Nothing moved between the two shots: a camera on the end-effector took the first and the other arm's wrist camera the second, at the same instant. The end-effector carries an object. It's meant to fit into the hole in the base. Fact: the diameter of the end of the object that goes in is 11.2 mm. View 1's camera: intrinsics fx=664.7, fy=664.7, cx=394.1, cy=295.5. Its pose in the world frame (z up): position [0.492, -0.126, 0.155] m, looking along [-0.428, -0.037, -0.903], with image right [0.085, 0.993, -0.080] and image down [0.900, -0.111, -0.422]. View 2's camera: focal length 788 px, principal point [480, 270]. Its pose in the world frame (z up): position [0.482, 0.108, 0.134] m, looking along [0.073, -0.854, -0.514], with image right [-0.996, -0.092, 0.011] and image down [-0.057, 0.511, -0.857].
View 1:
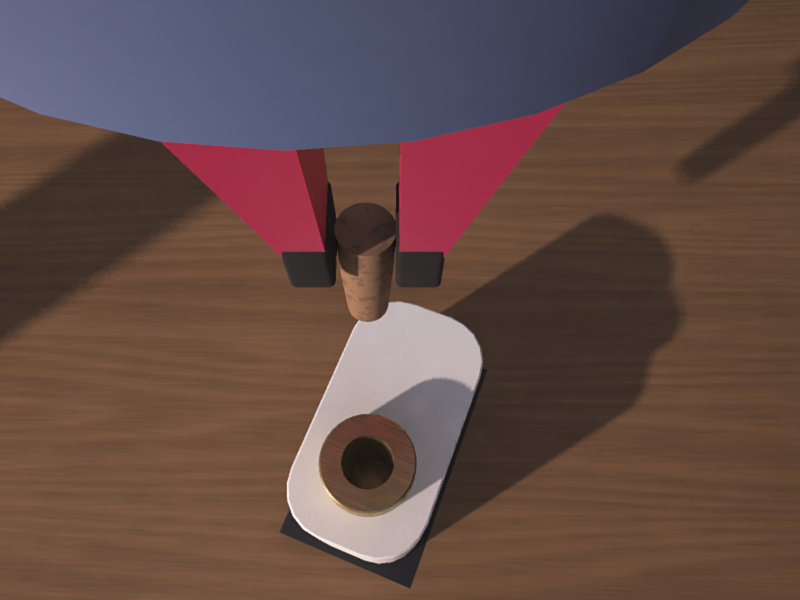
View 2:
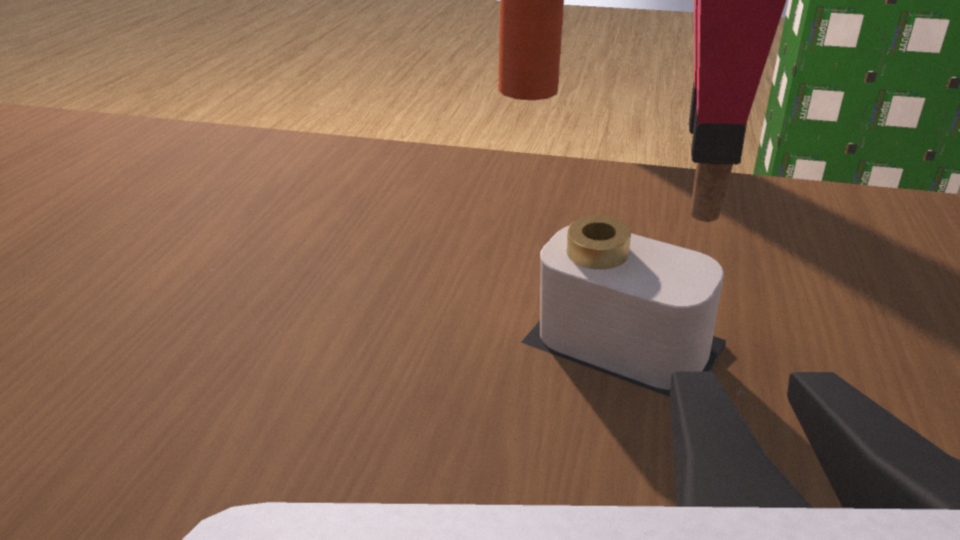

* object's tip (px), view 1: [368, 303]
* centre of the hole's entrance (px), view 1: [367, 461]
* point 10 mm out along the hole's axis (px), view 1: [366, 454]
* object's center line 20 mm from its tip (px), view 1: [366, 262]
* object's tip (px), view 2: [704, 214]
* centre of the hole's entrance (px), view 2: [599, 231]
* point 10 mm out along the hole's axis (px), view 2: [600, 207]
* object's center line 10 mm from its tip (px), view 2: [709, 188]
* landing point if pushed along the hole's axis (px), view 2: [701, 237]
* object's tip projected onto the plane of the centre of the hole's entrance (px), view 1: [369, 317]

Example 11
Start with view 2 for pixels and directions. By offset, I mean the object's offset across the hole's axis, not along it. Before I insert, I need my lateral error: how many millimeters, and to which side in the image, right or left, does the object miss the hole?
35.2 mm, right

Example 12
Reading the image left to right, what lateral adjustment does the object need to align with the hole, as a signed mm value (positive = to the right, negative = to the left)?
-35.2 mm

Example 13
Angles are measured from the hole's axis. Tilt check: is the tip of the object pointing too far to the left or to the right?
left

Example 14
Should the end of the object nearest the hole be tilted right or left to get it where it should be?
right

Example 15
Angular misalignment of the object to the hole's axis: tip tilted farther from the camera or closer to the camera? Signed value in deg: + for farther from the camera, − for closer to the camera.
1
